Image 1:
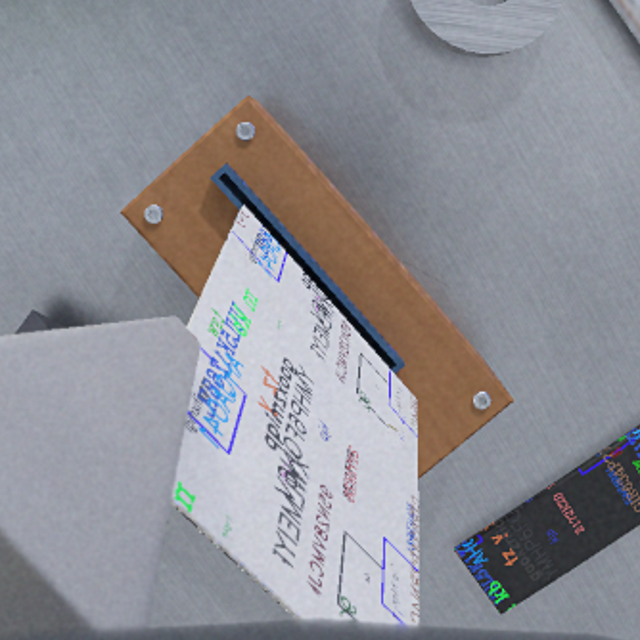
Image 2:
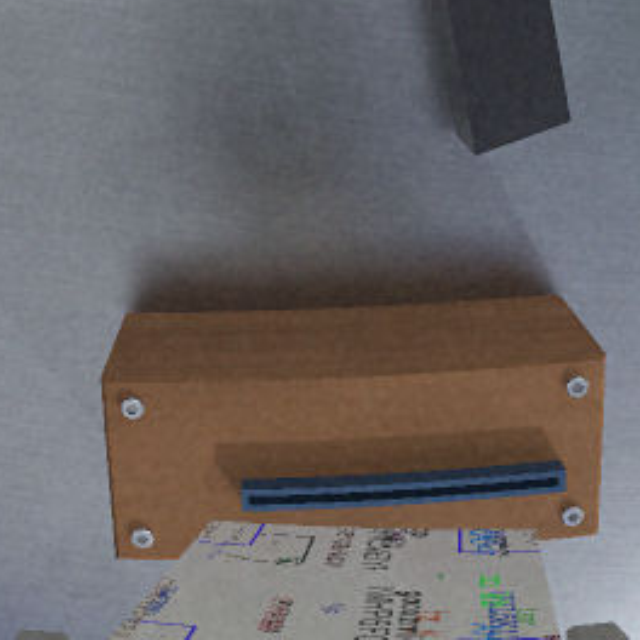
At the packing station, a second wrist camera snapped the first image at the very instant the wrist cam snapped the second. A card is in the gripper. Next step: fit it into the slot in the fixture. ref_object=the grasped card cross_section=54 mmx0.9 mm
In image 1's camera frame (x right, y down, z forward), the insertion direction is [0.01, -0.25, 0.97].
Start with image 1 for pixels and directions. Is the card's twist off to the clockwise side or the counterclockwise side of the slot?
clockwise
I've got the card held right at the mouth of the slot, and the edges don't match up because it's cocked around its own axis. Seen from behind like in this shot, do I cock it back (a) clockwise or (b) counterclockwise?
b
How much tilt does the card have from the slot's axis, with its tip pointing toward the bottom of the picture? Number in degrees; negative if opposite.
-15
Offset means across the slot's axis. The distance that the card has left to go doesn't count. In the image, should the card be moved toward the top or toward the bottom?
Top
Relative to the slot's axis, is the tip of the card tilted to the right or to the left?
right
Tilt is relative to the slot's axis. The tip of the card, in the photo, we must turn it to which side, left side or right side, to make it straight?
left
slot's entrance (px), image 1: [309, 272]
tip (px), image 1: [332, 306]
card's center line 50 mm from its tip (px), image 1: [311, 446]
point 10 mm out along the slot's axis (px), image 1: [309, 279]
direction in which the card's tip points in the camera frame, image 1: [0.09, -0.49, 0.87]
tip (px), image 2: [371, 530]
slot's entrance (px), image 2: [405, 494]
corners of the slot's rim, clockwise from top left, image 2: [251, 496], [556, 477], [555, 486], [252, 505]
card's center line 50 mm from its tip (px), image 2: [343, 627]
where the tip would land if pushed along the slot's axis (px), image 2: [366, 497]
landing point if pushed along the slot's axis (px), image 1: [331, 296]
